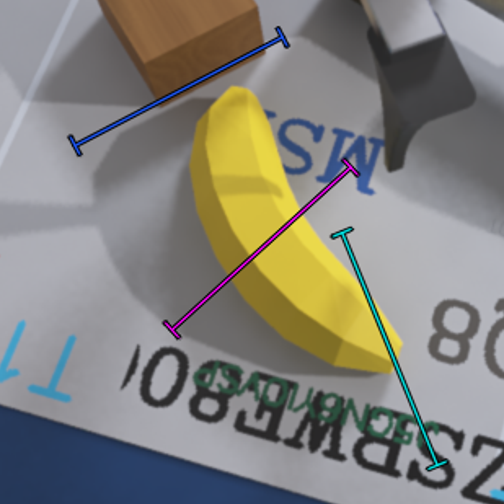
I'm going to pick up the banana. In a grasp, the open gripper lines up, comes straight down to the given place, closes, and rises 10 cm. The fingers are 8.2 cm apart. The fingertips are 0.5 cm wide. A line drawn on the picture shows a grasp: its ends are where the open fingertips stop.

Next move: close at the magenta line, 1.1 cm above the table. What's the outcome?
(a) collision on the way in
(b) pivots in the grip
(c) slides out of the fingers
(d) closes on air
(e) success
e
